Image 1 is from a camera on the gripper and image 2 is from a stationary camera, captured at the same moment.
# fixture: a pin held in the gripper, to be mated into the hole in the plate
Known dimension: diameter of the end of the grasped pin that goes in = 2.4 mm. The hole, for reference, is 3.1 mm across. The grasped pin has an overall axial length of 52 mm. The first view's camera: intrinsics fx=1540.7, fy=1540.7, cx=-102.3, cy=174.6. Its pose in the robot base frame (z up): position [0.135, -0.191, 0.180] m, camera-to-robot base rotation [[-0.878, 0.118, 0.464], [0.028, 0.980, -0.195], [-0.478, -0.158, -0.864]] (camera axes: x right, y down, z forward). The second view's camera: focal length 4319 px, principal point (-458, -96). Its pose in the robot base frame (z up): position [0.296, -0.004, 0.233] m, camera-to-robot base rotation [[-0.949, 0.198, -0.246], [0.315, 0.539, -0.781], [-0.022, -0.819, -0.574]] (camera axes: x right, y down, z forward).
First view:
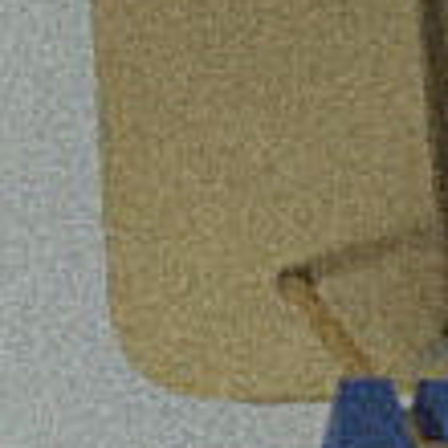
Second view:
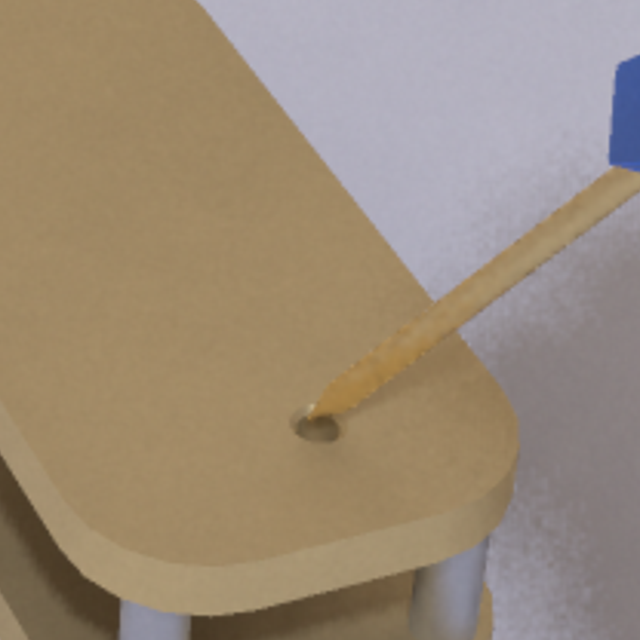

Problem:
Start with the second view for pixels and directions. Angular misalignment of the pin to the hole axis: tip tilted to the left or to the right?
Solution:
left
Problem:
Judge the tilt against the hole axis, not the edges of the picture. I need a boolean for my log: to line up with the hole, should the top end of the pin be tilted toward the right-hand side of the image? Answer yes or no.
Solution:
no
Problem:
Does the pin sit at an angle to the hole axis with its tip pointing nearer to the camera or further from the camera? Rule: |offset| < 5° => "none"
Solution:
further
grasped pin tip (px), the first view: (289, 278)
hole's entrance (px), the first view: (296, 281)
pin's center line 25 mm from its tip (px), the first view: (349, 358)
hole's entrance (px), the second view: (318, 423)
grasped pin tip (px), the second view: (309, 419)
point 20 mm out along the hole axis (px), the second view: (342, 208)
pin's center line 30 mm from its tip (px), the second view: (577, 215)
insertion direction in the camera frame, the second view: [0.02, 0.82, 0.57]
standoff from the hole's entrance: 0.0002 m
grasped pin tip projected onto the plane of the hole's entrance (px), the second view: (309, 422)
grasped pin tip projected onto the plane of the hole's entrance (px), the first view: (290, 278)
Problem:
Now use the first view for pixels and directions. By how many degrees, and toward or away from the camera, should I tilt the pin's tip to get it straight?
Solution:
32 degrees, toward the camera.
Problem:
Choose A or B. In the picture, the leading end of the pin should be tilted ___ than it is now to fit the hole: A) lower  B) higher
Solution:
A
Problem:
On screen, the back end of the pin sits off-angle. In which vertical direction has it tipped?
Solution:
Down
